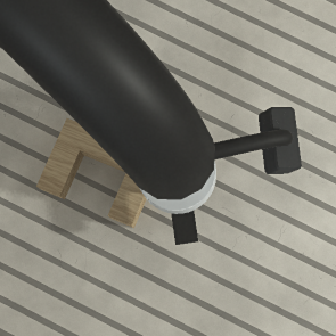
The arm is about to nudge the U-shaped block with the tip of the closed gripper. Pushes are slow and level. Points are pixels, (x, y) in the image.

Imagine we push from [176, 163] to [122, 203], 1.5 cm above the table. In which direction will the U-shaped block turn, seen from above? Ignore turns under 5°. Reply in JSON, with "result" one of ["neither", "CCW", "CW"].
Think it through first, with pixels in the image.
In the image, it goes mostly left.
The center of mass is at [103, 167].
The push's line passes below the center of mass.
Pushing left, below the center of mass, turns it clockwise.
Answer: {"result": "CW"}
